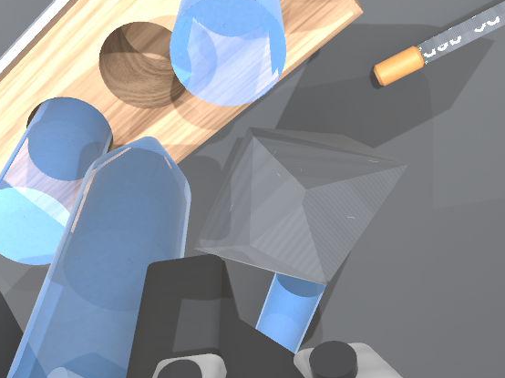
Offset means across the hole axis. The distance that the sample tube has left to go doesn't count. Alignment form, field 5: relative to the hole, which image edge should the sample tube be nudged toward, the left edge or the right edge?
Left edge
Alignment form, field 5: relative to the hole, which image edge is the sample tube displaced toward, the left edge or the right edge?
Right edge
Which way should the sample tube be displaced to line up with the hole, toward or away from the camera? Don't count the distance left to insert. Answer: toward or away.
toward
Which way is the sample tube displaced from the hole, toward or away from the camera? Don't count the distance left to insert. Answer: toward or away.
away
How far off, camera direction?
4.4 mm too far from the camera.
